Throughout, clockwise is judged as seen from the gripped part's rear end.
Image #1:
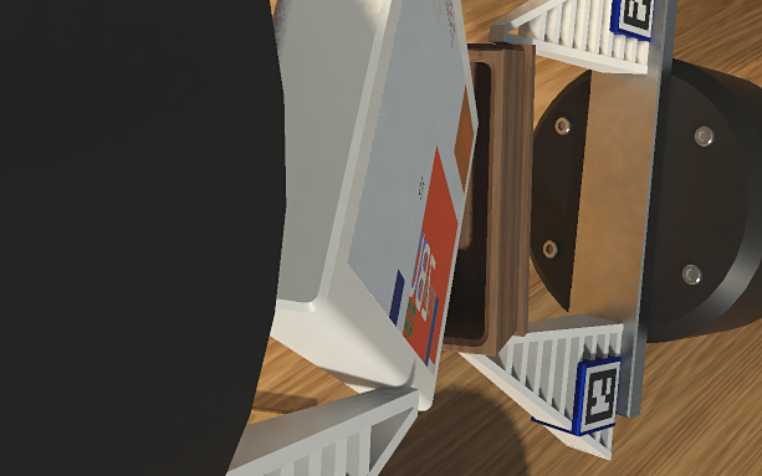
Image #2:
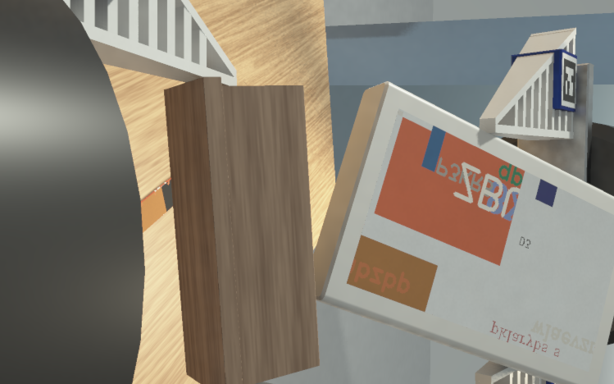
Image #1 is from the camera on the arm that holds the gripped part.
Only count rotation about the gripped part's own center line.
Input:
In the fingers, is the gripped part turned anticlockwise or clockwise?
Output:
Clockwise
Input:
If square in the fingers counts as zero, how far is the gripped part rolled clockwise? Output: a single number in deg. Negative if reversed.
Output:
+5
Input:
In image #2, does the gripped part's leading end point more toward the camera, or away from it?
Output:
Toward
